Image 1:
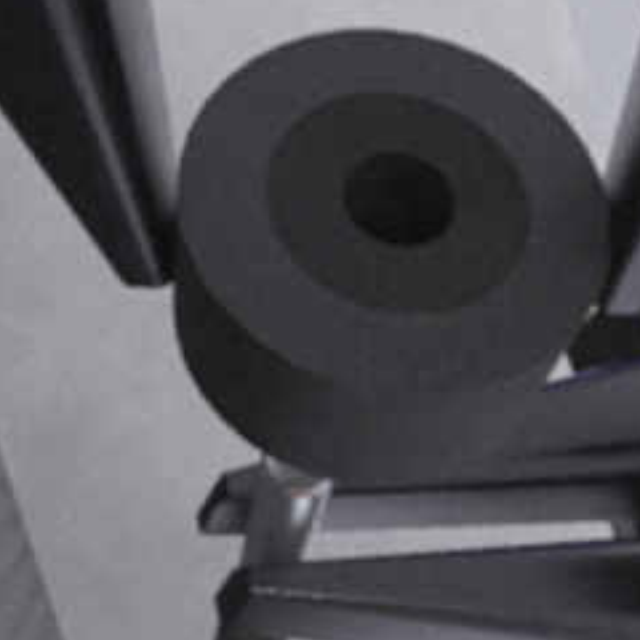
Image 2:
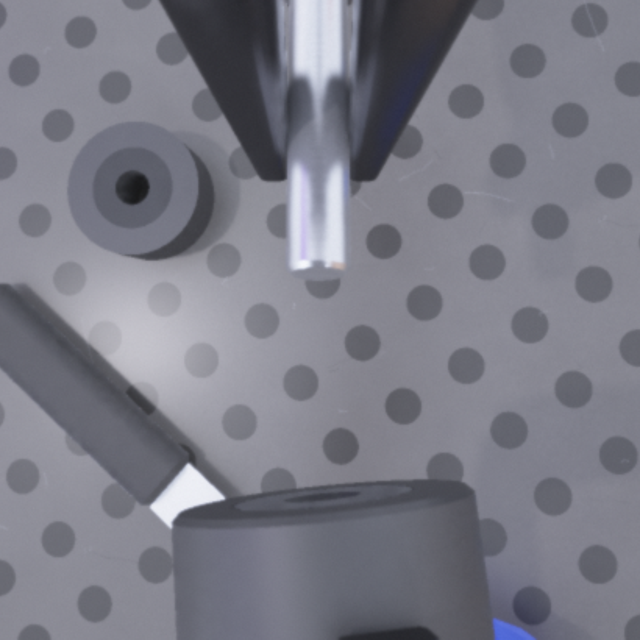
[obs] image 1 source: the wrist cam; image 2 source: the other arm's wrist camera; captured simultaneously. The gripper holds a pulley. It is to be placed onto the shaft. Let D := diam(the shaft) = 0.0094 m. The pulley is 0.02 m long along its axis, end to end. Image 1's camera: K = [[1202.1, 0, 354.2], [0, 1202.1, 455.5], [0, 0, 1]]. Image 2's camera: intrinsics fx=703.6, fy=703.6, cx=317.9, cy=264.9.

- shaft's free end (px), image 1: (299, 461)
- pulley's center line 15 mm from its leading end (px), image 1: (390, 229)
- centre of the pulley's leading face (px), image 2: (323, 496)
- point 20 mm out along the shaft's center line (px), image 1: (324, 370)
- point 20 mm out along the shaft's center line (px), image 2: (318, 415)
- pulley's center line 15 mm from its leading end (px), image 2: (334, 622)
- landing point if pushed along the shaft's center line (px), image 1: (318, 463)
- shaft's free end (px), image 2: (318, 273)

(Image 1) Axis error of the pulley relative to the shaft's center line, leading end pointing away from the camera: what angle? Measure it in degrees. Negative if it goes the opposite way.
6

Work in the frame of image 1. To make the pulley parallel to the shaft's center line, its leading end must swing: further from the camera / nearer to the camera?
nearer
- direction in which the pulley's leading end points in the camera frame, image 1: [-0.15, 0.41, 0.90]
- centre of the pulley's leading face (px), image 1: (363, 315)
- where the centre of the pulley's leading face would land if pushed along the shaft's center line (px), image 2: (322, 269)

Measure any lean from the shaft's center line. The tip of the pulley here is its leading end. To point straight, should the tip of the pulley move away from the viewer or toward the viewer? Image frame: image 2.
away

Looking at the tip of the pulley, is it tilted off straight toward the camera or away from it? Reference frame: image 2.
Toward
